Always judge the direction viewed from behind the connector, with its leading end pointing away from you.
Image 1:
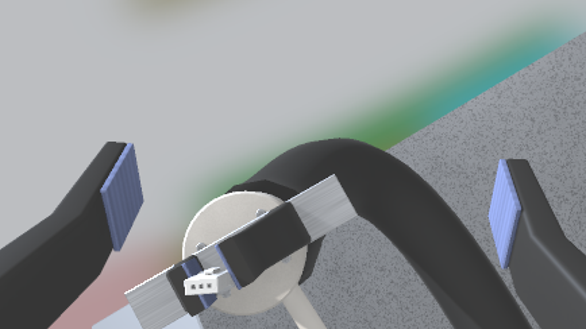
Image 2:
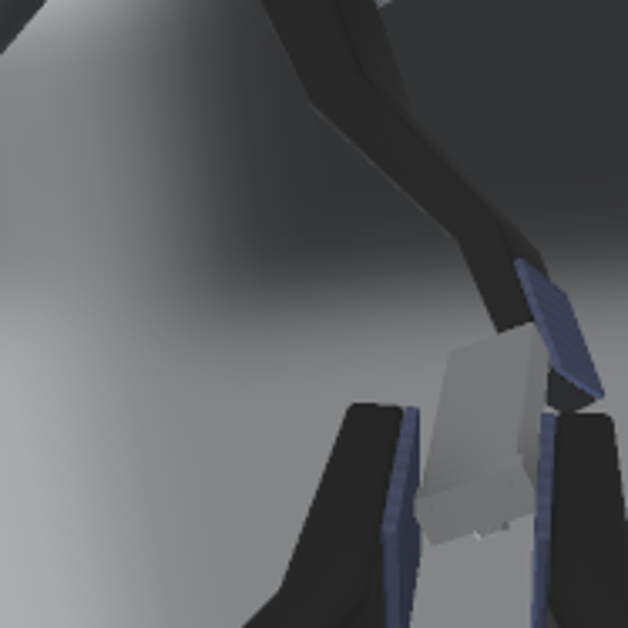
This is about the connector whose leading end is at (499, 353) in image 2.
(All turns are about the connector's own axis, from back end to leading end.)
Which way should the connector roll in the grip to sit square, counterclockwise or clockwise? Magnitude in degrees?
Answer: clockwise, 25.5°
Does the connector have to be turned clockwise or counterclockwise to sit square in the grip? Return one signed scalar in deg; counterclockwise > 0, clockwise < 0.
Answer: -25.5
